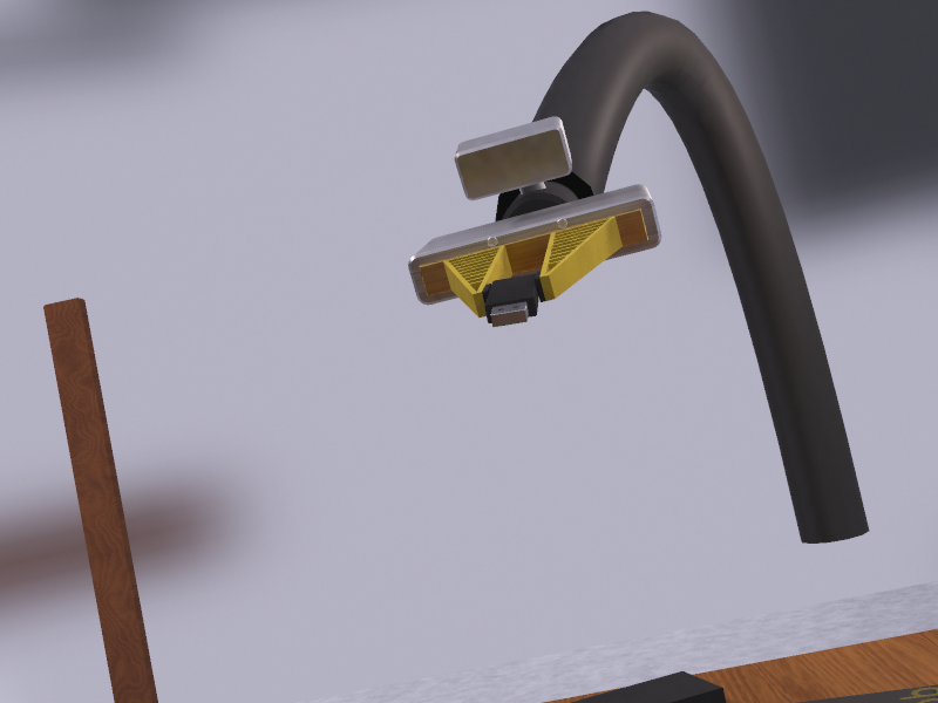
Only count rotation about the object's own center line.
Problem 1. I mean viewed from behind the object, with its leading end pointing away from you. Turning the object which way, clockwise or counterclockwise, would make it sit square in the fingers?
Clockwise

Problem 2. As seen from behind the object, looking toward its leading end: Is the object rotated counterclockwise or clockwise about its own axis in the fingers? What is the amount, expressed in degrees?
Counterclockwise, 5°

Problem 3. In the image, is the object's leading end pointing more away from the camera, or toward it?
Toward
